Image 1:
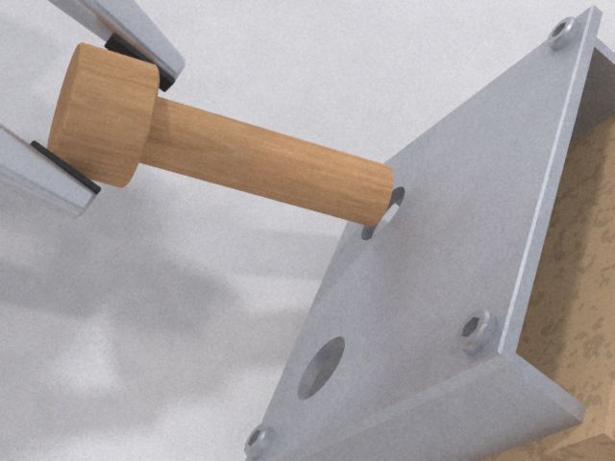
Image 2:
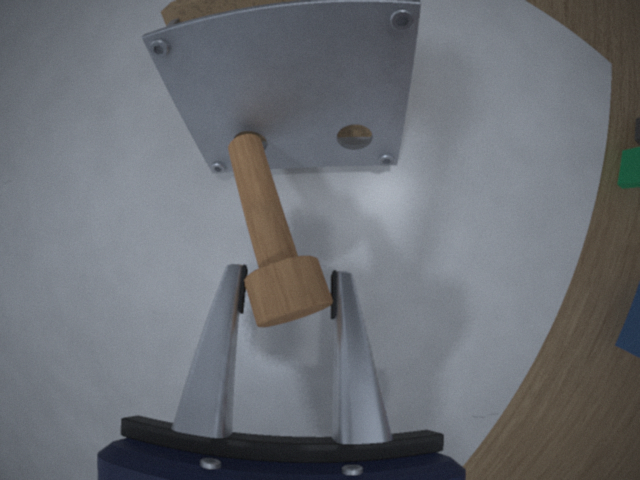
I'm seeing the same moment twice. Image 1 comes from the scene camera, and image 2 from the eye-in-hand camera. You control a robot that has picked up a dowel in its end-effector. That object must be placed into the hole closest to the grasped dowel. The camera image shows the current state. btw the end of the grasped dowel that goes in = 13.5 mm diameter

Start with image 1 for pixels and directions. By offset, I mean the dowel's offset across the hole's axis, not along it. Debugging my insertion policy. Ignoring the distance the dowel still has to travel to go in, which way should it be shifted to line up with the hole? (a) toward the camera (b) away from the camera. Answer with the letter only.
b
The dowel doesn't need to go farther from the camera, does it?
Yes, it does.
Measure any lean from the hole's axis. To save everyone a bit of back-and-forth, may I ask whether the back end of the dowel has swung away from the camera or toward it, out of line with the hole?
Toward
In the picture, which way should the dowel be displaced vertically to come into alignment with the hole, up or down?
Down
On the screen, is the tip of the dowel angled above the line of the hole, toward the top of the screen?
Yes
